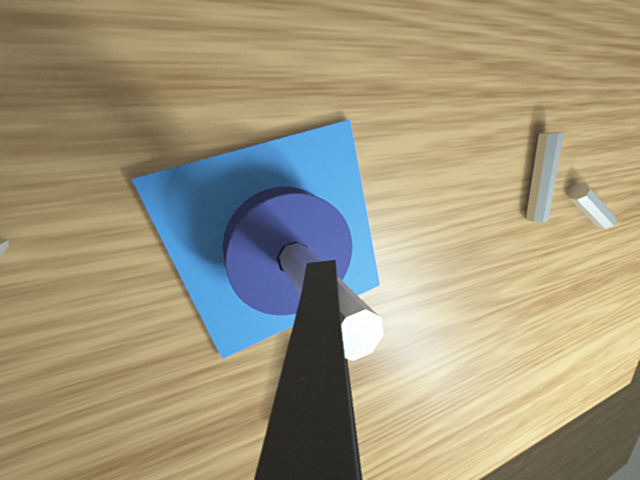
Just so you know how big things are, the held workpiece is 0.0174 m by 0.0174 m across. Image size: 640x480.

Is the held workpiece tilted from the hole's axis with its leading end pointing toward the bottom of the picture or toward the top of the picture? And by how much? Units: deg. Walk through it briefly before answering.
Leading end at (295, 258)
50 mm back along its center line: (328, 297)
If it were straight, that would be at (329, 301)
The difference has a component of 4.5 px toward the top of the picture
At about 2.08 px/mm, that's 4.5 / 2.08 = 2.2 mm
Its tail end leans asin(2.2 / 50) = 3° that way, so its leading end points toward the bottom of the picture
Answer: 3° down
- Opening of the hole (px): (293, 258)
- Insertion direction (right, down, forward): [-0.38, -0.29, 0.88]
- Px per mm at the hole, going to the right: 1.7
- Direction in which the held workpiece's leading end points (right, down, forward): [-0.37, -0.25, 0.89]
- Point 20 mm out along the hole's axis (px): (304, 272)
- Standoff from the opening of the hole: 0.6 mm
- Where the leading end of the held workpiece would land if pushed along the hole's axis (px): (295, 257)
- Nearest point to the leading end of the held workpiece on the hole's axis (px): (294, 258)
